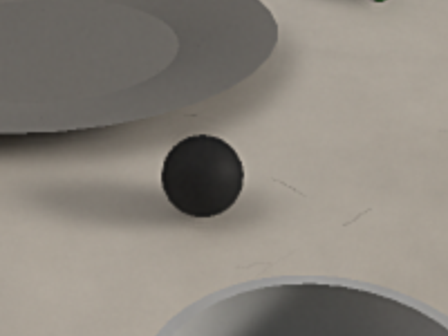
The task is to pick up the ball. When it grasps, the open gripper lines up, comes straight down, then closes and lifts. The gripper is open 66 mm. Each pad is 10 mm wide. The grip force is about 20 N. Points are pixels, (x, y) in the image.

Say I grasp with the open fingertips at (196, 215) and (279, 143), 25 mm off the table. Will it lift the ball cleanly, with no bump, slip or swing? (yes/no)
no
